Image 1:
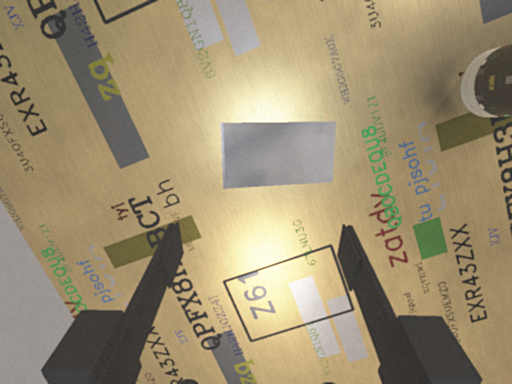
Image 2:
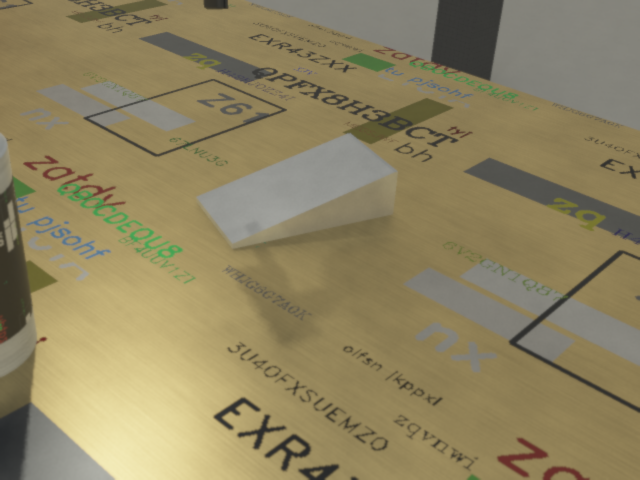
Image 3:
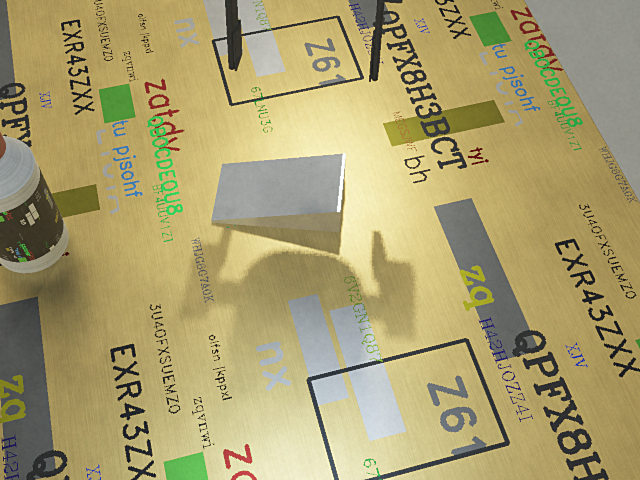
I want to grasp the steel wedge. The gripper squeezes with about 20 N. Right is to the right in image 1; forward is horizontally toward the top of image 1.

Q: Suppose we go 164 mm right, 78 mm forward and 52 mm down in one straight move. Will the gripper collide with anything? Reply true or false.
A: true
